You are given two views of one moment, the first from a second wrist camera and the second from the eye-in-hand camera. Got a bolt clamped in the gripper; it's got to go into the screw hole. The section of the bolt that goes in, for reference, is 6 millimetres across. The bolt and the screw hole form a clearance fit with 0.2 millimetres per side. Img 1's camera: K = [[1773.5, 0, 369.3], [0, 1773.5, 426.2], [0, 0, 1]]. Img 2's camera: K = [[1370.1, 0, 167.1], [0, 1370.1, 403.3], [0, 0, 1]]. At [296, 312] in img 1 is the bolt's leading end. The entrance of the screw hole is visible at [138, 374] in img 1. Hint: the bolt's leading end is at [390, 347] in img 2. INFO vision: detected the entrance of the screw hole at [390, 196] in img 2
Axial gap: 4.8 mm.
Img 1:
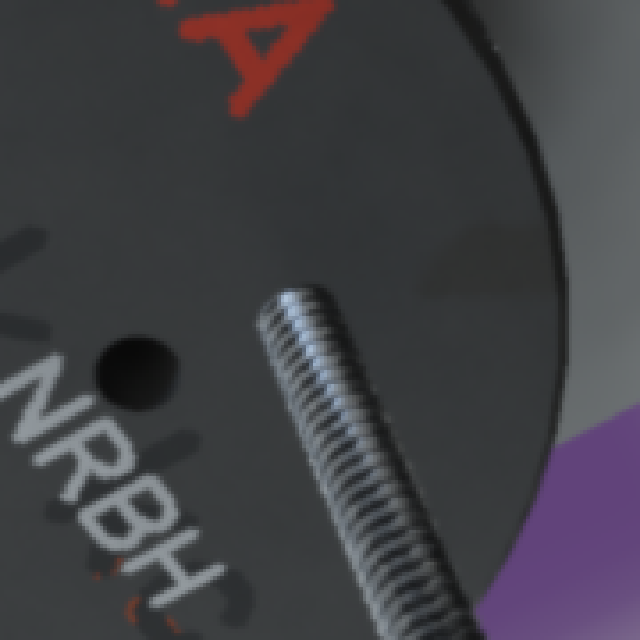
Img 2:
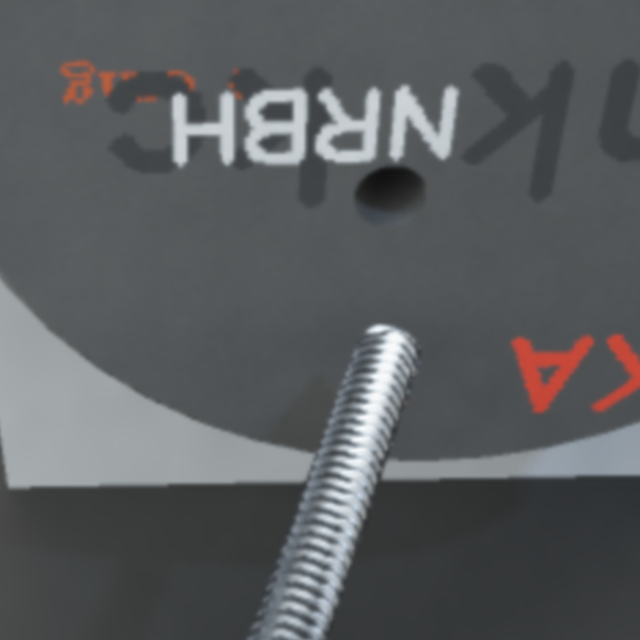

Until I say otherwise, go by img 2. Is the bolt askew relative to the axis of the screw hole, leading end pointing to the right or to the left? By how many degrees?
right, 20°
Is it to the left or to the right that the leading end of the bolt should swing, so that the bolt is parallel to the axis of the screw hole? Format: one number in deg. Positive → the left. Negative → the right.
20
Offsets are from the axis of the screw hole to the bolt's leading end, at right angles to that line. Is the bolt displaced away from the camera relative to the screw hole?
Yes
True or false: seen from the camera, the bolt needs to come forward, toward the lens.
True
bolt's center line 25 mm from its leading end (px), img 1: [411, 585]
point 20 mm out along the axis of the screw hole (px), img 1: [139, 528]
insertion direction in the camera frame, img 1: [-0.11, -0.52, 0.85]
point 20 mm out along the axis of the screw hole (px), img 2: [421, 342]
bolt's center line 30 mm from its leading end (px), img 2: [301, 597]
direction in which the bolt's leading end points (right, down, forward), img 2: [0.34, -0.67, 0.66]
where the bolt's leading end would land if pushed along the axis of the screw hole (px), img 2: [384, 315]
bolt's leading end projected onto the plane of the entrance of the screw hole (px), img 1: [291, 282]
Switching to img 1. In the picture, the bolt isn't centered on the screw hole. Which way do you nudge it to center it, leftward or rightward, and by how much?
Leftward, 12 mm
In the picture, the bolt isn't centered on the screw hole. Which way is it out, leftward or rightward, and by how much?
Rightward, 12 mm
